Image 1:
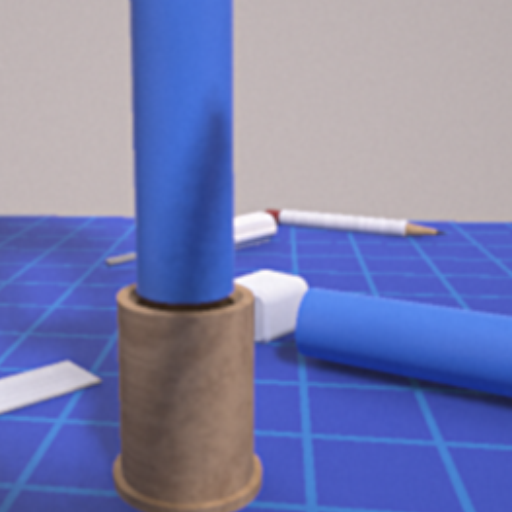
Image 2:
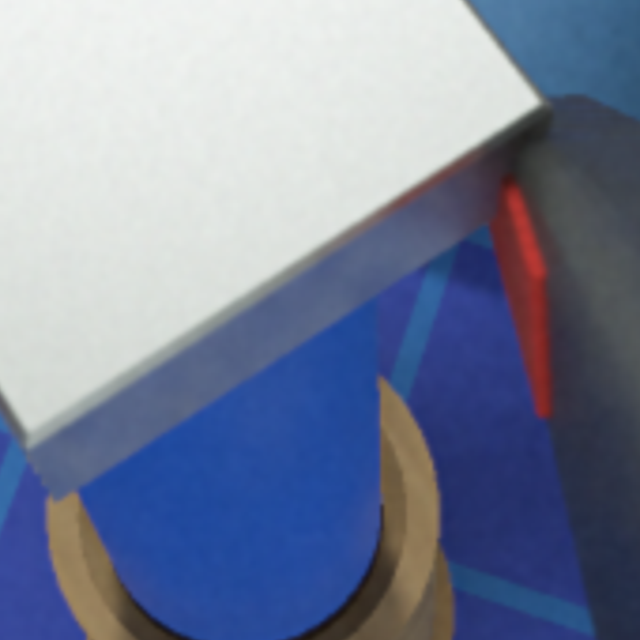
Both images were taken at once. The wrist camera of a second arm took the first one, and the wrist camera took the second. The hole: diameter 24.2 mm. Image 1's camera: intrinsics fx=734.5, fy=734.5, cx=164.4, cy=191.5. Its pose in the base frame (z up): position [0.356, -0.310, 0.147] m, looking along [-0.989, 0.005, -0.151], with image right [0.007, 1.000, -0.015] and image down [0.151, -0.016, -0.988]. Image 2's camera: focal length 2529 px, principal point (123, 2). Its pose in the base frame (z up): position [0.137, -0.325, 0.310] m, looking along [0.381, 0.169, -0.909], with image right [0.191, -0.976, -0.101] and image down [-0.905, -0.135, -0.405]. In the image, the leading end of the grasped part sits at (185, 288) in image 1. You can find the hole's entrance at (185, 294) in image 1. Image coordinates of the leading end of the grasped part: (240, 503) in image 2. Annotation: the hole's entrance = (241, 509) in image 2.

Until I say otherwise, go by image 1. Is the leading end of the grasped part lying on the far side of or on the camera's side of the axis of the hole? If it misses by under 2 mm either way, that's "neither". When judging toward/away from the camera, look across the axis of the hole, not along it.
neither

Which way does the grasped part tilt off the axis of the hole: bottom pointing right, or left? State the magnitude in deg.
0°

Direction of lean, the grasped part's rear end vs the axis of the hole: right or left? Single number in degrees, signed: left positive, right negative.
0
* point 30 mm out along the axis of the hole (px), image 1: (184, 173)
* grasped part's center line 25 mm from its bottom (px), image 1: (183, 187)
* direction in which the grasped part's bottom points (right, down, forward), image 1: [0.02, 0.99, 0.15]
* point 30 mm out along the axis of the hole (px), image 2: (217, 420)
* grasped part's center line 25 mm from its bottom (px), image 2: (222, 430)
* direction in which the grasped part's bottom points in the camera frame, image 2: [0.10, 0.40, 0.91]
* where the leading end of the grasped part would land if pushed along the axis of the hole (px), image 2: (241, 508)
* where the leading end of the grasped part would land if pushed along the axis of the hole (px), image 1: (185, 294)
